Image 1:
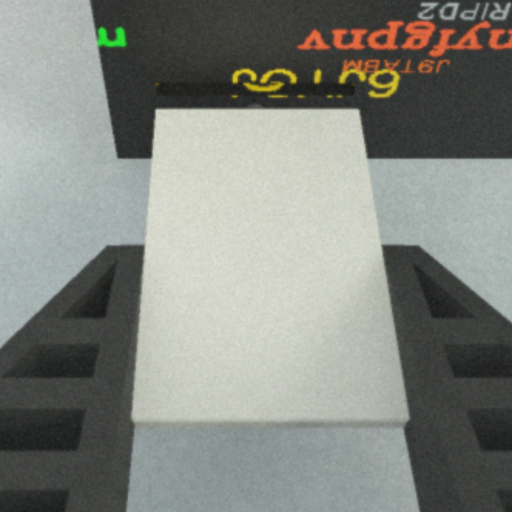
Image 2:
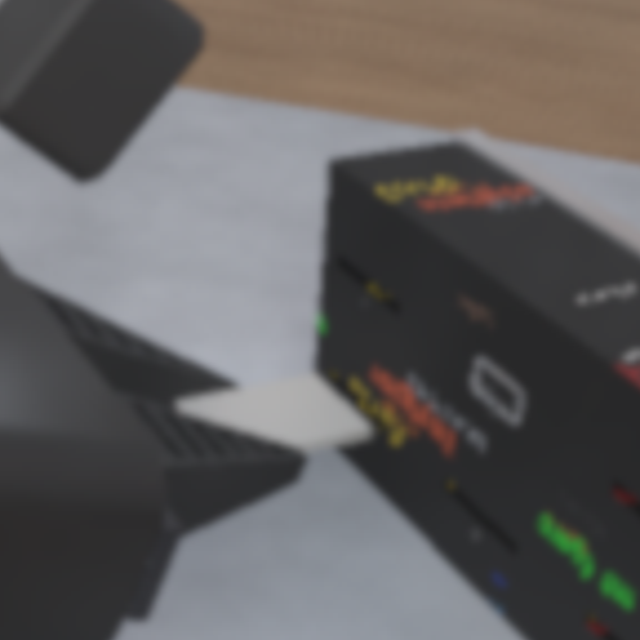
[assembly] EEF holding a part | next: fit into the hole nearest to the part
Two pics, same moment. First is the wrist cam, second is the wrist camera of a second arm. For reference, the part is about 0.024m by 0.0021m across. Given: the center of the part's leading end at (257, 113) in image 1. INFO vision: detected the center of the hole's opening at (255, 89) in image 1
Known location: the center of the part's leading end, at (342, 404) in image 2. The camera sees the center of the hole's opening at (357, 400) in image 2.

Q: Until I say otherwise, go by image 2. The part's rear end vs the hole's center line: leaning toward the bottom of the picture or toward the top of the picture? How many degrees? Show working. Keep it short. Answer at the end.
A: Leading end at (342, 404)
20 mm back along its center line: (254, 423)
If it were straight, that would be at (254, 423)
The difference has a component of 0.1 px toward the bottom of the picture
At about 5.06 px/mm, that's 0.1 / 5.06 = 0.0 mm
Its rear end leans asin(0.0 / 20) = 0° that way
=> 0°

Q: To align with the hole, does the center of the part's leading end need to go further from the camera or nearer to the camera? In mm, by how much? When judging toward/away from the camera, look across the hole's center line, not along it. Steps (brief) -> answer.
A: Image 2: leading end at (342, 404), hole at (357, 400)
Image 1: leading end at (257, 113), hole at (255, 89)
Let g be the gap along the axis, d the offset away from image 2's camera, and s the offset downward in image 2
s ≈ 0.1 mm
In image 2 it looks 3.0 mm out along the axis: 0.88 g + 0.47 d = 3.0
In image 1 it looks 0.1 mm across the axis (right is positive): -0.86 d + 0.51 s = 0.1
Solving: g = 3.4 mm, d = -0.1 mm
=> 0.1 mm further
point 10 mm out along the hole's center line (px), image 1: (258, 162)
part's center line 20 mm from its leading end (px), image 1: (264, 284)
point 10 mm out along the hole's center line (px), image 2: (313, 409)
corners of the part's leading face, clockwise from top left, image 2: (314, 373), (372, 428), (371, 437), (314, 382)
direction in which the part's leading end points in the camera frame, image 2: [0.93, -0.15, 0.34]
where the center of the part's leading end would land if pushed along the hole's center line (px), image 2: (357, 401)
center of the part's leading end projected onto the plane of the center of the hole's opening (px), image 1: (256, 89)

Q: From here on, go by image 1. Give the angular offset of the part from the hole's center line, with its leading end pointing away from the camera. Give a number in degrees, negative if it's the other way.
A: 0
